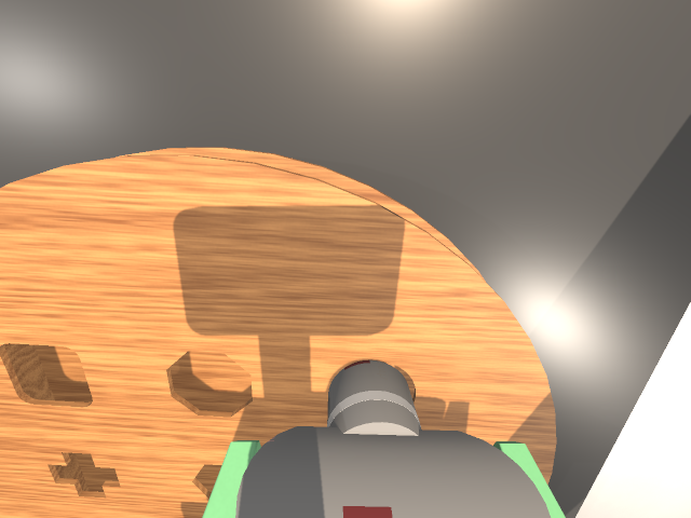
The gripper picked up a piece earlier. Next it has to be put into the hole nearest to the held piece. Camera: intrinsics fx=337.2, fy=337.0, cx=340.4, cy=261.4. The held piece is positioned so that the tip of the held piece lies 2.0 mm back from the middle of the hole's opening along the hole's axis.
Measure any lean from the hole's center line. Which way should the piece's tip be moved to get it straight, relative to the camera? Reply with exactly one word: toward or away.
toward
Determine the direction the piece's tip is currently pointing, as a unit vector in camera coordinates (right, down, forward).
[-0.01, -0.33, 0.94]
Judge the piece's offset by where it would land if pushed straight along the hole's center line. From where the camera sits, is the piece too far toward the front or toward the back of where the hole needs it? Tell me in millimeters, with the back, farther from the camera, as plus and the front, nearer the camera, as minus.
-3.2 mm
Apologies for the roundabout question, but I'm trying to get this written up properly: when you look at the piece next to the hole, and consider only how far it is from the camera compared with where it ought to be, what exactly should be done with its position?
Move it farther from the camera
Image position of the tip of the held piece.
(368, 392)
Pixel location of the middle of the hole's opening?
(373, 394)
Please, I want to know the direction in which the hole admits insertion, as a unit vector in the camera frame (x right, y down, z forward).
[0.02, -0.40, 0.92]
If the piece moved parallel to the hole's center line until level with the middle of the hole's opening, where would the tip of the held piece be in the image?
(367, 387)
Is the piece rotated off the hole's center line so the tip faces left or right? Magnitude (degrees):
Left, 2.4 degrees
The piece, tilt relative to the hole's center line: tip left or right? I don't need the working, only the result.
Left
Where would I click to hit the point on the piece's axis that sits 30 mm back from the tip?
(380, 482)
